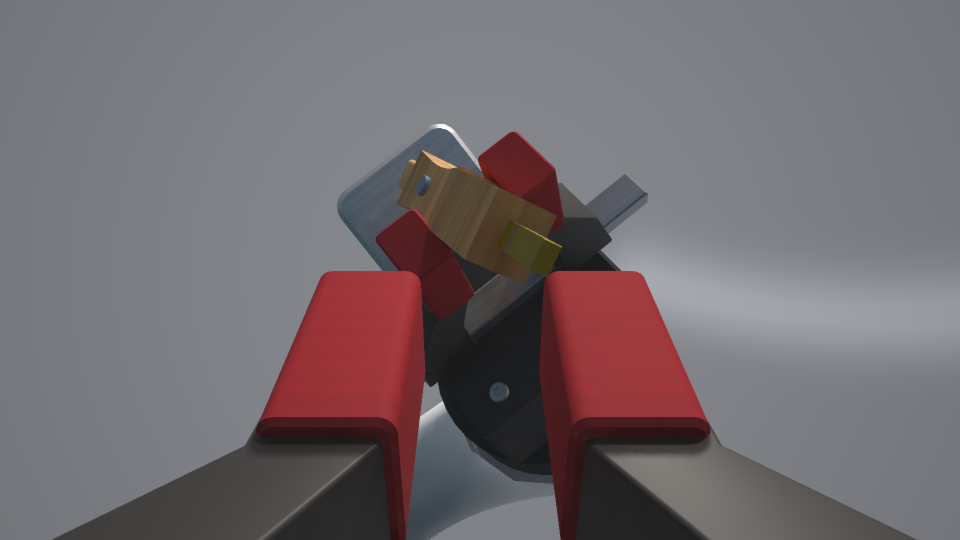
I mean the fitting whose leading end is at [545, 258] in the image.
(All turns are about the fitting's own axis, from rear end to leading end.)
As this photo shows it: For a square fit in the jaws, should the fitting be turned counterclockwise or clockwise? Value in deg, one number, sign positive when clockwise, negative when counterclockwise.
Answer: 28

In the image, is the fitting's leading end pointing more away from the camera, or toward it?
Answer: Toward
